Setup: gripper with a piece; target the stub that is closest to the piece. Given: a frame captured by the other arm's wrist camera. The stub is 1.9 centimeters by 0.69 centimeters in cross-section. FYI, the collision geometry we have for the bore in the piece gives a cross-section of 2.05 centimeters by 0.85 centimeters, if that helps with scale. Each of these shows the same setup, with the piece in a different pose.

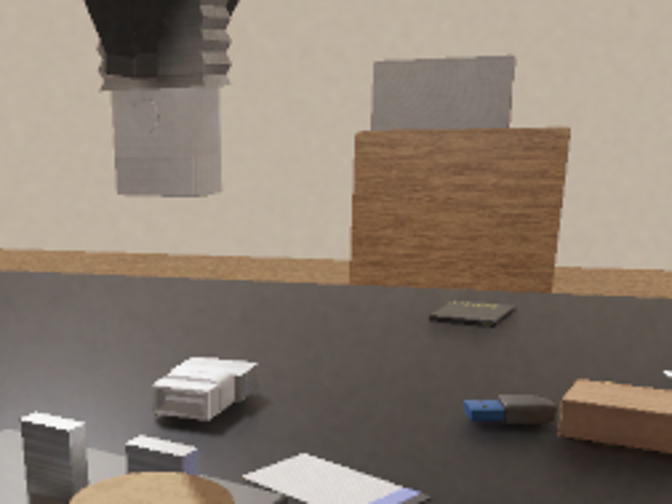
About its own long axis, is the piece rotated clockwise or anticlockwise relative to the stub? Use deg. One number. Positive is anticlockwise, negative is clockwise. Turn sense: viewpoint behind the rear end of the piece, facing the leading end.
0
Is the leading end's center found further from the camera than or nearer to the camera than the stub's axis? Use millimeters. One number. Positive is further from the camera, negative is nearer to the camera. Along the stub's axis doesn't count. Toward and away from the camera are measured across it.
3
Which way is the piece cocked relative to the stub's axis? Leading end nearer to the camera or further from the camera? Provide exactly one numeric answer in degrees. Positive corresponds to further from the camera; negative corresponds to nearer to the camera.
1
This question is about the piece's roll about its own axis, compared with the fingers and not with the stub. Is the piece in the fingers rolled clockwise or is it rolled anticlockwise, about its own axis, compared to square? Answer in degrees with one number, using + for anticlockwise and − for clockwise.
0
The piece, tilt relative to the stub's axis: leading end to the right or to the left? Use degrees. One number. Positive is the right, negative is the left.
1
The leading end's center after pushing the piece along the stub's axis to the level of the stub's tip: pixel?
[176, 441]

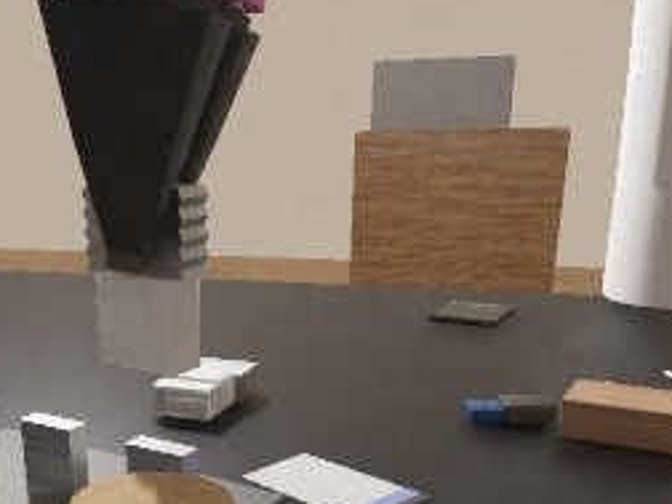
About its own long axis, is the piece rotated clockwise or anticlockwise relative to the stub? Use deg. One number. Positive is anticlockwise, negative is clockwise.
-2
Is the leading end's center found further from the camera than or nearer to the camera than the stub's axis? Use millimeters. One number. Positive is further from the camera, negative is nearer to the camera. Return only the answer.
-1
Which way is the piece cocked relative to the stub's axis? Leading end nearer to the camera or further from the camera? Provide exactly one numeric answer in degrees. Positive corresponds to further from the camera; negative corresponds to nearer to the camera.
0
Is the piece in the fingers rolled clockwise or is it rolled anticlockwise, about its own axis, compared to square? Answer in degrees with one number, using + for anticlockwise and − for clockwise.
-25
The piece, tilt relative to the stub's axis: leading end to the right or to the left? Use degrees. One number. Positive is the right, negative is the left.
0
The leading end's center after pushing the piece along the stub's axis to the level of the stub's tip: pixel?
[154, 446]

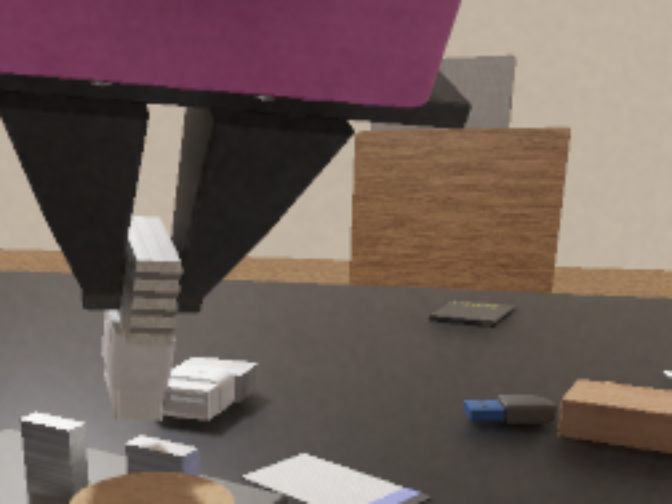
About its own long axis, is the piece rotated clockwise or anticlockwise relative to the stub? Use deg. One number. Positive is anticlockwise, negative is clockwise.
-43
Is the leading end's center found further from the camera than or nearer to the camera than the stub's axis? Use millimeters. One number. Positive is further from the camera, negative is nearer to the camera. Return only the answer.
7
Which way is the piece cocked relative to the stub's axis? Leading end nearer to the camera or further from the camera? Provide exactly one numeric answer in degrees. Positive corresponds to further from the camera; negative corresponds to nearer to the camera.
14
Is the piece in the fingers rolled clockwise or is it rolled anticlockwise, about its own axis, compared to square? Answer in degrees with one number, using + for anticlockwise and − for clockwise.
1
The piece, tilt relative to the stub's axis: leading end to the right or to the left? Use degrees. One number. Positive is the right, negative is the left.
-8
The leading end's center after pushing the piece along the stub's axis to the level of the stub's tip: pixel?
[133, 438]

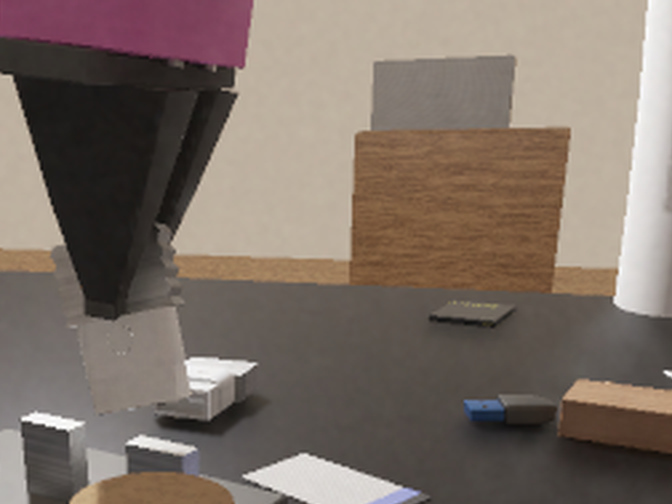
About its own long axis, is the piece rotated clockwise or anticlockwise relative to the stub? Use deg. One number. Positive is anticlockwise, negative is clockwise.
20
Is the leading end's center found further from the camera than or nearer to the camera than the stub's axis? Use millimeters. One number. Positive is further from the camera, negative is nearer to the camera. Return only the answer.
3
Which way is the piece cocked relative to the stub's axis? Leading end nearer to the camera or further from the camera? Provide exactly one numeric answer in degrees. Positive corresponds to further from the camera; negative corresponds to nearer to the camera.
-14
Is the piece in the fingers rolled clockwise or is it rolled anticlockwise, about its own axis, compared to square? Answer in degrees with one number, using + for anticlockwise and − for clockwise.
1
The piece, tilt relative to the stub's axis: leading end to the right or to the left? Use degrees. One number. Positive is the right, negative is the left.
9
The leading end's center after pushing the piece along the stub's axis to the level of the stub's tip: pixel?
[145, 442]

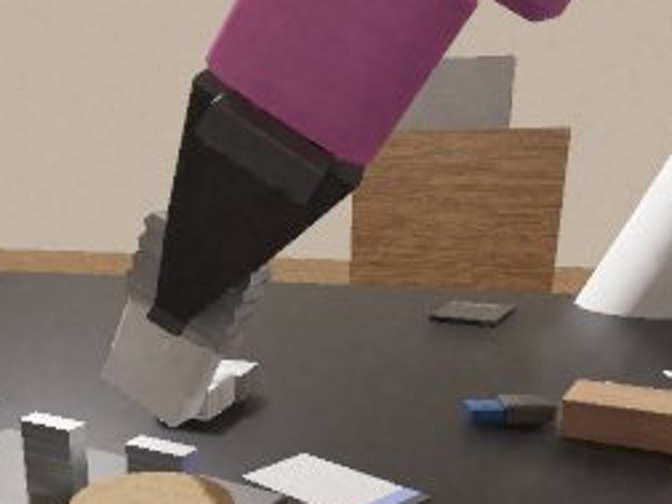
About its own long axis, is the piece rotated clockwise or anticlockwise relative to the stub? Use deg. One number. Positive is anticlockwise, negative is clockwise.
3
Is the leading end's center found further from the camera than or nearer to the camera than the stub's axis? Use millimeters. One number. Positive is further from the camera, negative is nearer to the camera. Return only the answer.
-5
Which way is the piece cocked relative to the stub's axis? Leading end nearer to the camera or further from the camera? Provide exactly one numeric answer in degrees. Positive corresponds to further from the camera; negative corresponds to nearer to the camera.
16
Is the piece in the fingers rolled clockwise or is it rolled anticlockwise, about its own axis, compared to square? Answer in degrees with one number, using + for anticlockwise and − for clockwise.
-20
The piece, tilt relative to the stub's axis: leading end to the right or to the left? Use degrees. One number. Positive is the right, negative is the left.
-21
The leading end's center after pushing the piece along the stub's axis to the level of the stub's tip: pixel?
[151, 452]

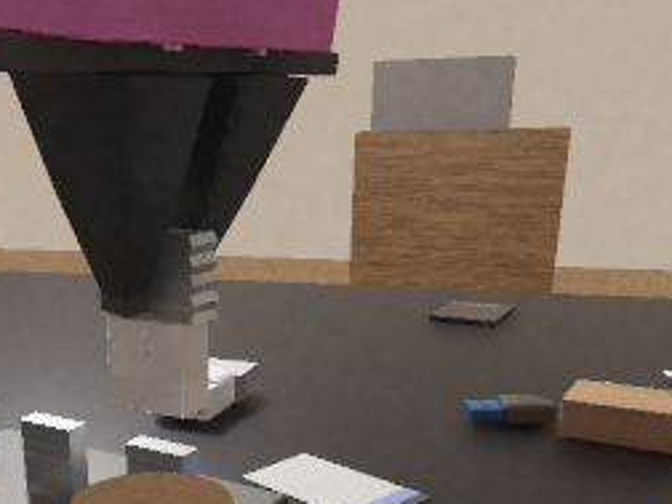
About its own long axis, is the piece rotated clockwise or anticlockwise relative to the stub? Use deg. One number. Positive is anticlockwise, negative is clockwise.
0
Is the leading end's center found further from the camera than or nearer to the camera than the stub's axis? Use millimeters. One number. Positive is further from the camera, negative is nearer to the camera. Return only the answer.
0
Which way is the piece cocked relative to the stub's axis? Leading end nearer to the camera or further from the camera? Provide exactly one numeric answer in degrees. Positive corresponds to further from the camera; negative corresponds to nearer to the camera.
0
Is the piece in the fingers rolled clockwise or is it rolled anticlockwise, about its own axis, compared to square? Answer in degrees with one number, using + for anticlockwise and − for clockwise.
0
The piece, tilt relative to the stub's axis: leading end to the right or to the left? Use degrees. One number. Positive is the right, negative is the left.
0
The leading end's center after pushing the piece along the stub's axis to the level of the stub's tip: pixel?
[161, 445]
